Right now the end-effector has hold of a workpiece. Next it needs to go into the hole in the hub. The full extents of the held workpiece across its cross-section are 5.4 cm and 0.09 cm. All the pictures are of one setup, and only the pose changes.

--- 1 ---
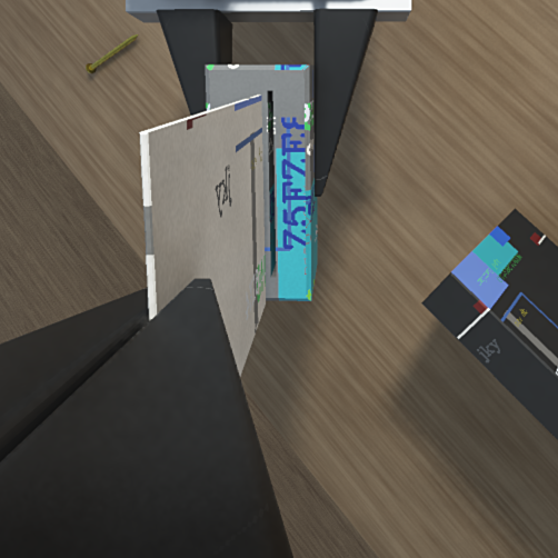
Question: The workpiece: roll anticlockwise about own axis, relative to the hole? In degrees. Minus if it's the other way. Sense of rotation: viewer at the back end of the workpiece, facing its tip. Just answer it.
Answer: 0
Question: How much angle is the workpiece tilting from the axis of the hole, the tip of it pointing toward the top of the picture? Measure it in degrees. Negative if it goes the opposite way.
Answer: 0
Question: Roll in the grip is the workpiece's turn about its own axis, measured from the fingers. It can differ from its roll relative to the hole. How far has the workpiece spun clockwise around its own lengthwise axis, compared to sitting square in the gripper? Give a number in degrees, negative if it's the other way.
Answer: 0
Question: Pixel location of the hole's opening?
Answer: (271, 186)

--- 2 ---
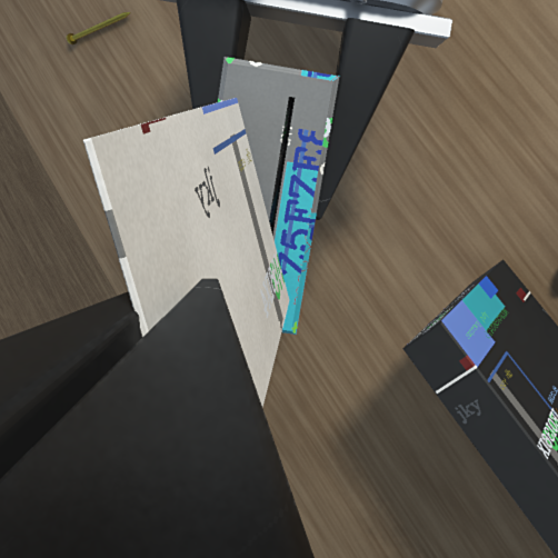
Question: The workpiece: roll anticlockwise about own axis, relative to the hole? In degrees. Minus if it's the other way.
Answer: +23
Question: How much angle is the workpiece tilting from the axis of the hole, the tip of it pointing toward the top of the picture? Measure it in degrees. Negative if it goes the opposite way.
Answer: +1
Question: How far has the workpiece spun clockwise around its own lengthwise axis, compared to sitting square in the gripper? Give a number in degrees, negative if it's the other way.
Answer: -13
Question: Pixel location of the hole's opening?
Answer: (275, 202)

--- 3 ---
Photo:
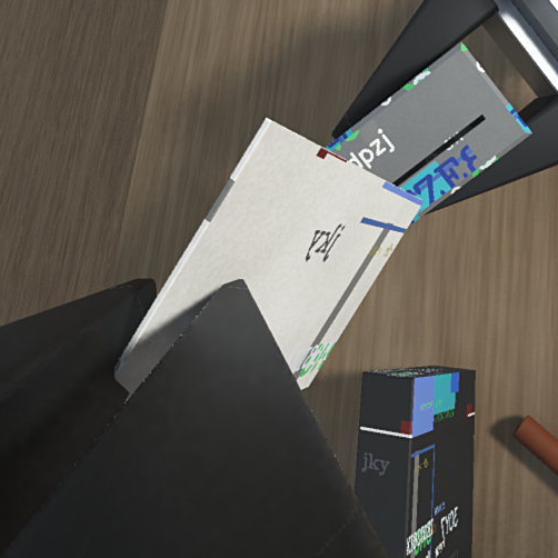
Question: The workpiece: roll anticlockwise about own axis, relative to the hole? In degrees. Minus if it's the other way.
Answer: +21
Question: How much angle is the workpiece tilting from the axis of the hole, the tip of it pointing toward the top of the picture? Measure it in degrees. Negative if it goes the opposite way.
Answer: -15
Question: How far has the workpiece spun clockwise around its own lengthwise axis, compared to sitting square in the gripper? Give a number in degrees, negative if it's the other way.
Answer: +34
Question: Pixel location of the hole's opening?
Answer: (398, 182)

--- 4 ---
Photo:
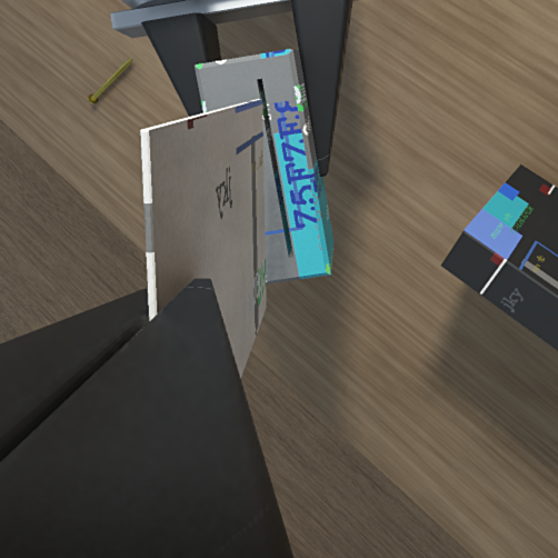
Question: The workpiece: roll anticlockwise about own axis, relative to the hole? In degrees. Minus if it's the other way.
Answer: -9
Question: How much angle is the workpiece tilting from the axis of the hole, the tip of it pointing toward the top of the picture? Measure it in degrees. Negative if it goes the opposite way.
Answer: -1
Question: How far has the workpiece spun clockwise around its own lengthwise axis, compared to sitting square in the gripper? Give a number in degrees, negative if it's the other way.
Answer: 0
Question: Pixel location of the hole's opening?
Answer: (275, 170)
